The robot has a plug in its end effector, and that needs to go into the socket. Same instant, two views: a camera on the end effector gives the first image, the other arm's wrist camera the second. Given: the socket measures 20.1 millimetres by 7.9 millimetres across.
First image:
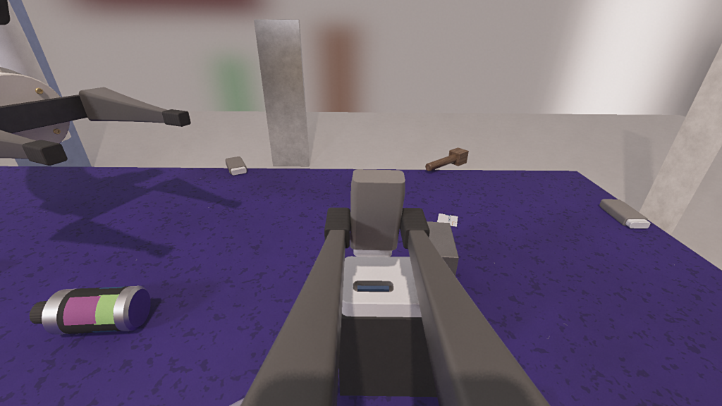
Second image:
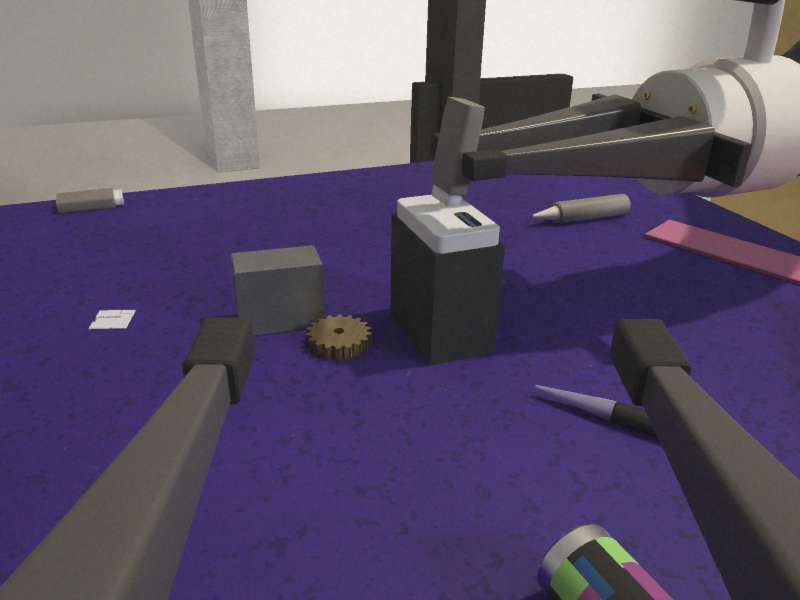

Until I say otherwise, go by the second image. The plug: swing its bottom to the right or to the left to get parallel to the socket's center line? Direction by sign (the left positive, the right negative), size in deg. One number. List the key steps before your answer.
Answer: Bottom at (445, 201)
30 mm back along its center line: (458, 139)
If it were straight, that would be at (448, 139)
The difference has a component of 9.6 px to the right
At about 2.15 px/mm, that's 9.6 / 2.15 = 4.5 mm
Its back end leans asin(4.5 / 30) = 9° that way, so its bottom points to the left
Answer: -9

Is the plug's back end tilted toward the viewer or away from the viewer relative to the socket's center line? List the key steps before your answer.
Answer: If it were straight, the plug would be seen about 70° from end-on
It's seen about 76° from end-on
Its back end leans 76 - 70 = 6° away from the viewer, so its bottom points toward the viewer
Answer: away

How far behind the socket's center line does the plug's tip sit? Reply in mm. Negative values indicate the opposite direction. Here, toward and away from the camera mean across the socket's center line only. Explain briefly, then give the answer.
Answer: The second image: bottom at (445, 201), socket at (467, 219)
The first image: bottom at (372, 251), socket at (373, 286)
Let g be the gap along the axis, d the offset away from the second image's camera, and s the offset to the right in the second image
s ≈ -11.6 mm
In the second image it looks 8.0 mm out along the axis: 0.93 g + 0.37 d + 0.01 s = 8.0
In the first image it looks -1.0 mm across the axis (right is positive): 0.91 d - 0.41 s = -1.0
Solving: g = 11.2 mm, d = -6.3 mm
Answer: -6.3

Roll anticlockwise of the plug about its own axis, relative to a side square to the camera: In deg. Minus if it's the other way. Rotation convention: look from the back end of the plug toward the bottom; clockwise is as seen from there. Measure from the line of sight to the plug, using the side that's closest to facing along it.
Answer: 30

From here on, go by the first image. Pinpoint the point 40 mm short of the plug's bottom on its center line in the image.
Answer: (377, 189)

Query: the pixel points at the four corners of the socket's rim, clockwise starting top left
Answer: (353, 280), (393, 280), (394, 292), (352, 291)

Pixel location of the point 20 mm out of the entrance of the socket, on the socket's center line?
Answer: (374, 254)

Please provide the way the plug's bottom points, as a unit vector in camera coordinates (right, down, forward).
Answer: [-0.03, 0.78, 0.63]

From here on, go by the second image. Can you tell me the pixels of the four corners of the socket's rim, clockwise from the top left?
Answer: (451, 213), (465, 211), (484, 225), (469, 227)

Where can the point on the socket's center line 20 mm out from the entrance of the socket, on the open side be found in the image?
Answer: (470, 180)

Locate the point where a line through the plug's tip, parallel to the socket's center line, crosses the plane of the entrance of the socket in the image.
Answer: (443, 222)

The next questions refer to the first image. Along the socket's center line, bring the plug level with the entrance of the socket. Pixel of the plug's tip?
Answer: (372, 268)

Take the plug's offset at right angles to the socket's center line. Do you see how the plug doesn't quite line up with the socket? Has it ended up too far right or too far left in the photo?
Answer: It's ended up too far left.

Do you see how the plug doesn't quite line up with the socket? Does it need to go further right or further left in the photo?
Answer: It needs to go further right.

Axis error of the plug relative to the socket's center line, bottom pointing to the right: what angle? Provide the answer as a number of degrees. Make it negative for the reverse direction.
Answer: -2

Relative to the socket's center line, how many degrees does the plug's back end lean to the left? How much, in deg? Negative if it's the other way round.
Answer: -2

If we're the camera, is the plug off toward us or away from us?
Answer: away from us

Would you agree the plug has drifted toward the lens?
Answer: No

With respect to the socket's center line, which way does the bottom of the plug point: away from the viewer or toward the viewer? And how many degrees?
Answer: away, 10°
